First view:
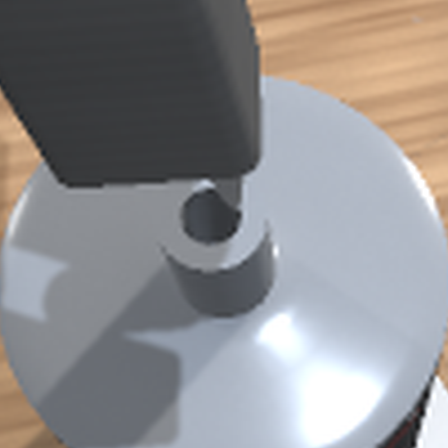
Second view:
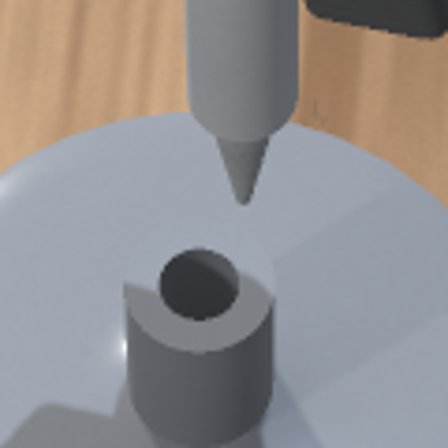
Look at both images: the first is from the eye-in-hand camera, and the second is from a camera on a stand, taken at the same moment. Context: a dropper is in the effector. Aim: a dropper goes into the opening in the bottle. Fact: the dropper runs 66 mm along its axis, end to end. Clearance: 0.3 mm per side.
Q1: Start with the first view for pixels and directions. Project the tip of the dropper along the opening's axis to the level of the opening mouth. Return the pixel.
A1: [242, 239]
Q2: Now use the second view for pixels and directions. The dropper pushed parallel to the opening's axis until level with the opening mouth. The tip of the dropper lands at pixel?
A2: [243, 258]
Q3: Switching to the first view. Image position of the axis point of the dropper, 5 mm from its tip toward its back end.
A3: [229, 184]
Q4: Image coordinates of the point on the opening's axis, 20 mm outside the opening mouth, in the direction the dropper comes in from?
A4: [189, 135]
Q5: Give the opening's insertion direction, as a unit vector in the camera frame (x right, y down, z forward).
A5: [-0.08, 0.24, 0.97]
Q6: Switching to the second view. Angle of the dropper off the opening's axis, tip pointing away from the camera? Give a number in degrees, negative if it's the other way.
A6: 1
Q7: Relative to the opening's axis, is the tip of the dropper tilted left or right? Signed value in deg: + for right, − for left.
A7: 0
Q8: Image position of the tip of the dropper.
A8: [243, 198]
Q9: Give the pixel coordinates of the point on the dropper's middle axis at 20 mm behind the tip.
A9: [242, 74]
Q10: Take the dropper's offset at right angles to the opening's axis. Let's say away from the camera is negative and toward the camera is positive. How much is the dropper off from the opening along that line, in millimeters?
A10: -2.3 mm
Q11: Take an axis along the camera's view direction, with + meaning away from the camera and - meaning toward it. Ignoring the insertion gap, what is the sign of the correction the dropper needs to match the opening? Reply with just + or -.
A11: -
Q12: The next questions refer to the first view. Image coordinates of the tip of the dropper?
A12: [234, 204]
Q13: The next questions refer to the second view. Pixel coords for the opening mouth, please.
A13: [199, 284]
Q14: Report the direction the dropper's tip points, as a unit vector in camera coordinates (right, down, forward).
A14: [0.06, 0.47, 0.88]
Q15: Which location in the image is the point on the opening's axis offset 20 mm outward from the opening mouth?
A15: [197, 161]
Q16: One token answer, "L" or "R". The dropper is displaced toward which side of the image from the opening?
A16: R
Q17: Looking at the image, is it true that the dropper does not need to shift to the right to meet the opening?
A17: Yes
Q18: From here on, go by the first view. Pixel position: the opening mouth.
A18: [210, 216]
